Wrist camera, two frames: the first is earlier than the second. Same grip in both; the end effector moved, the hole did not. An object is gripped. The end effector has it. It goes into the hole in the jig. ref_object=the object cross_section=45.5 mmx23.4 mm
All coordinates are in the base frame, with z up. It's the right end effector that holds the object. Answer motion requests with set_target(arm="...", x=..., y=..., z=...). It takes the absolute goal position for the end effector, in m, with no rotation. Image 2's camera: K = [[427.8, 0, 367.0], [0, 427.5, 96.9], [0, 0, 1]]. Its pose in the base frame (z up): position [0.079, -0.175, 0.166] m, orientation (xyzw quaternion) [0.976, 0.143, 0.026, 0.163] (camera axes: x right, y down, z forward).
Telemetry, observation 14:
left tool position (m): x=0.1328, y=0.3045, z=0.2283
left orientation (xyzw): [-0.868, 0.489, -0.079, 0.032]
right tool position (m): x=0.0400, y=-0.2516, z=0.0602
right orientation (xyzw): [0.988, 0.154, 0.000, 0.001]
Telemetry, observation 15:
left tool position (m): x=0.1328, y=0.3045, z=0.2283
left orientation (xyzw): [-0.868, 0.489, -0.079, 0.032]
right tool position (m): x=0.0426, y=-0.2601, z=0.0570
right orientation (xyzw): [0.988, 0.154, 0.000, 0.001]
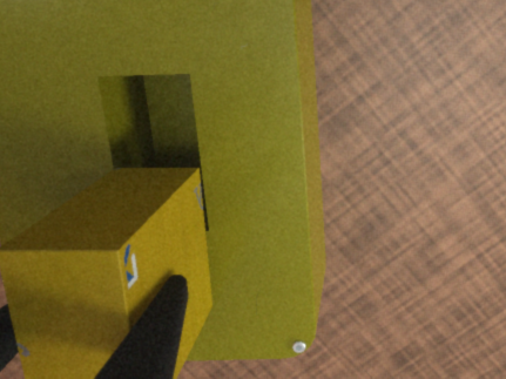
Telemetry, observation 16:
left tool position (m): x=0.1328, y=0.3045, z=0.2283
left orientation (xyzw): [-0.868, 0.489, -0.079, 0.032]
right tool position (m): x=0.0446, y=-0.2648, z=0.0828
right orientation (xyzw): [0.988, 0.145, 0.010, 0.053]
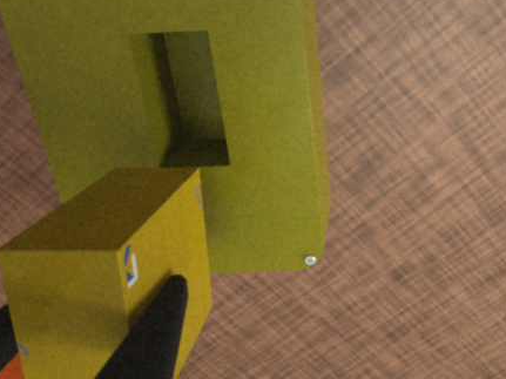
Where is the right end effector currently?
x=0.0446, y=-0.2648, z=0.0828
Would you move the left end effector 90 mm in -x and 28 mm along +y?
set_target(arm="left", x=0.0428, y=0.3325, z=0.2283)
